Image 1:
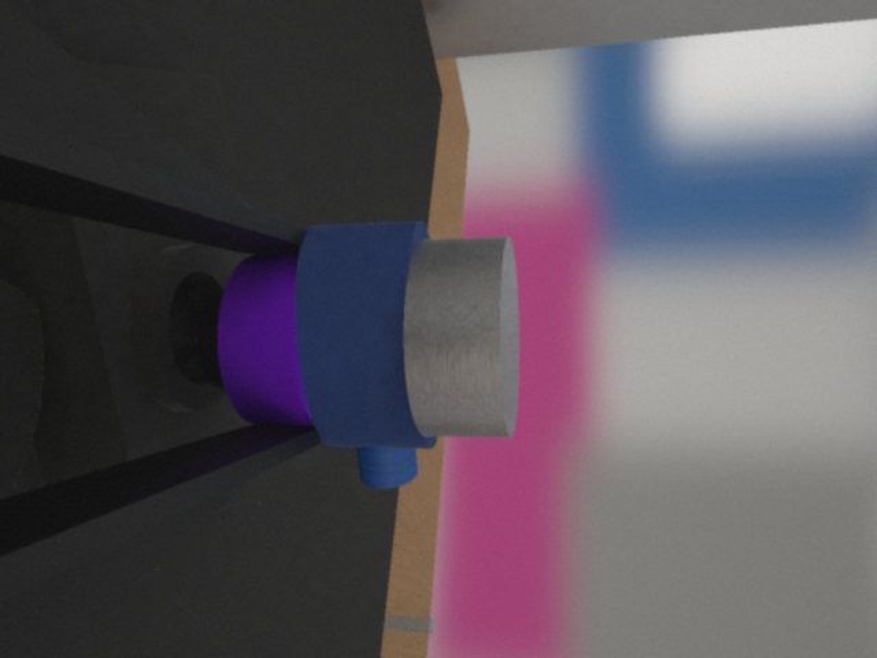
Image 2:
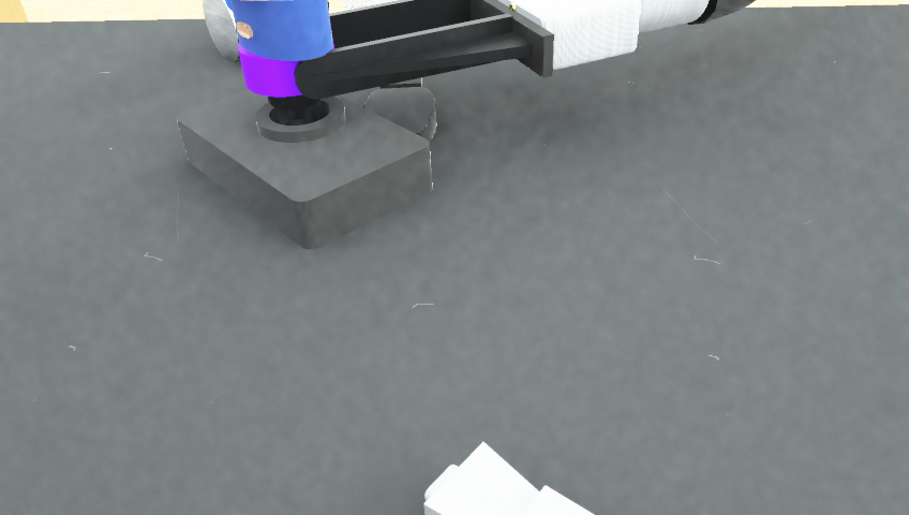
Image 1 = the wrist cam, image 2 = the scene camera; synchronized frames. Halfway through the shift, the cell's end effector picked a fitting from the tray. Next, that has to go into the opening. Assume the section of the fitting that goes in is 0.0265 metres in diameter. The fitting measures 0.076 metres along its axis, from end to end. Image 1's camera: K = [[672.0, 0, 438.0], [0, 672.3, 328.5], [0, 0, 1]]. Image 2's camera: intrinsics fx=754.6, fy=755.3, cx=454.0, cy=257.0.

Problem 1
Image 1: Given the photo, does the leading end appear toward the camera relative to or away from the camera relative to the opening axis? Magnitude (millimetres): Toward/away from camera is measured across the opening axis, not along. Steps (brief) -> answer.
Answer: Image 1: leading end at (222, 339), opening at (202, 328)
Image 2: leading end at (295, 98), opening at (300, 111)
Let g be the gap along the axis, d the offset away from image 1's camera, and s the offset downward in image 1
s ≈ 3.1 mm
In image 1 it looks 5.1 mm out along the axis: 0.86 g + 0.51 d = 5.1
In image 2 it looks -1.0 mm across the axis (right is positive): -0.98 d - 0.18 s = -1.0
Solving: g = 5.7 mm, d = 0.5 mm
So: 0.5 mm away
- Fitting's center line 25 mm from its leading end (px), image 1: (311, 338)
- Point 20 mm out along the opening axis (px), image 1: (272, 327)
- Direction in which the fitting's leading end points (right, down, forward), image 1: [-0.98, 0.01, 0.20]
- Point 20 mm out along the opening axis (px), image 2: (293, 73)
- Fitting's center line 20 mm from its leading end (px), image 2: (288, 59)
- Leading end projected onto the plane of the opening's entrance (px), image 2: (297, 109)
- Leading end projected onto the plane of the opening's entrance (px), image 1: (203, 339)
